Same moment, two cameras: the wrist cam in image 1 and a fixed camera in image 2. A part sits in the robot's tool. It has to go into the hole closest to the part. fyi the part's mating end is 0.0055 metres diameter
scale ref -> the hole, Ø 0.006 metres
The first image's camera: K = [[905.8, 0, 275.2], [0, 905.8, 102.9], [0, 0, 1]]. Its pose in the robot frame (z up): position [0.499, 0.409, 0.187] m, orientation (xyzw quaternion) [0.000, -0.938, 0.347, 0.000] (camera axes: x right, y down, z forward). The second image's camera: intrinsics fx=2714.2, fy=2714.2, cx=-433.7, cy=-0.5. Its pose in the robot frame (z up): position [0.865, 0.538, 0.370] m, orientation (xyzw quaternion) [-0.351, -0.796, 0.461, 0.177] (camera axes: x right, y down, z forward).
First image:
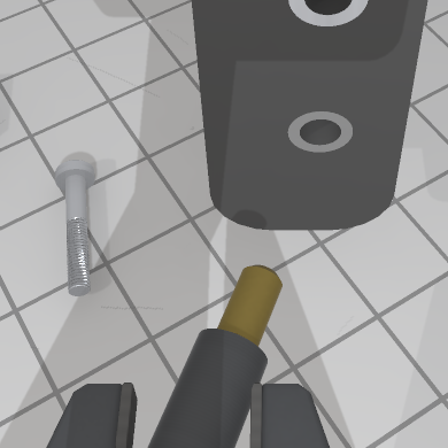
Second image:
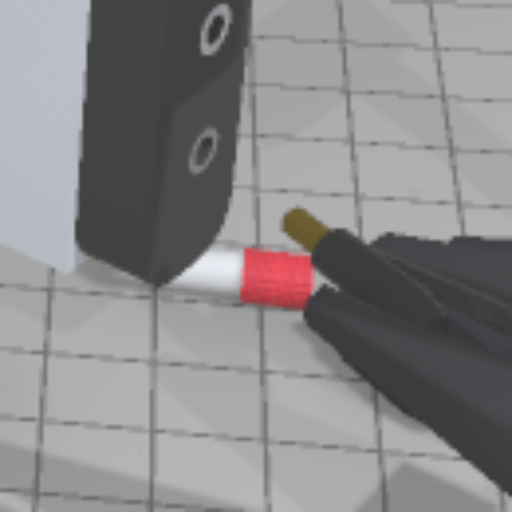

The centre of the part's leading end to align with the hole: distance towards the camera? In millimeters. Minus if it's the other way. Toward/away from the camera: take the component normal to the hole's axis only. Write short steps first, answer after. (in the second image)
The second image: tip at (290, 218), hole at (203, 150)
The first image: tip at (264, 273), hole at (320, 132)
Let g be the gap along the axis, d the offset away from the second image's camera, and s the offset downward in the second image
s ≈ 5.1 mm
In the second image it looks 18.4 mm out along the axis: 0.91 g + 0.41 d = 18.4
In the first image it looks -7.9 mm across the axis (right is positive): 0.75 d - 0.66 s = -7.9
Solving: g = 22.9 mm, d = -6.0 mm
Answer: -6.0

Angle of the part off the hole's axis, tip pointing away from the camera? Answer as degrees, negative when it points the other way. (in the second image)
16

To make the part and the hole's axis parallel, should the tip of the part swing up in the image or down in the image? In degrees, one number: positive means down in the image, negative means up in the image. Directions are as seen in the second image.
12
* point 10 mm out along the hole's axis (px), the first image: (322, 189)
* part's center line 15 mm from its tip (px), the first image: (220, 379)
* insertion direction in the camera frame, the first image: [0.00, -0.76, 0.65]
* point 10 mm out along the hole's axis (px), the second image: (251, 170)
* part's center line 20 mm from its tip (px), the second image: (366, 276)
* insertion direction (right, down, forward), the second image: [-0.72, -0.33, 0.61]
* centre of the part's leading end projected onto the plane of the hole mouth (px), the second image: (179, 170)
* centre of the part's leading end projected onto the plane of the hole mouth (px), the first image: (265, 133)

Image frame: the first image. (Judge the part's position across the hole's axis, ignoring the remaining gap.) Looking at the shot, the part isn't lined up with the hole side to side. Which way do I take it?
Right

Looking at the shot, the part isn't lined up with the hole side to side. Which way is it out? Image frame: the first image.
Left

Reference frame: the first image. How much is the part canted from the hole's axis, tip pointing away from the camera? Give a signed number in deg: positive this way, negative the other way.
1
